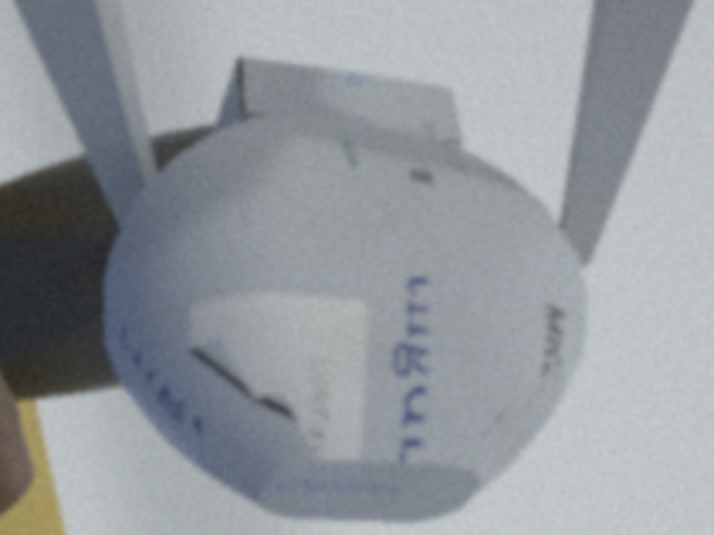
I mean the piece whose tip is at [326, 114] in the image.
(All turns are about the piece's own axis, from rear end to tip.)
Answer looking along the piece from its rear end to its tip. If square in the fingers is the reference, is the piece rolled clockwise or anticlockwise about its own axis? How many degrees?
clockwise, 19 degrees
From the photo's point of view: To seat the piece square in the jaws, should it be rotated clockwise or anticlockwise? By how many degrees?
anticlockwise, 19 degrees
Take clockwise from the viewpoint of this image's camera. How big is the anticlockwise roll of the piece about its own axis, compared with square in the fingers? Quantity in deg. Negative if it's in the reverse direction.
-19
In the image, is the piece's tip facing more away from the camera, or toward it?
away
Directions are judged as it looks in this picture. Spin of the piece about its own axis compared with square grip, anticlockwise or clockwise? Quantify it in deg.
clockwise, 19 degrees
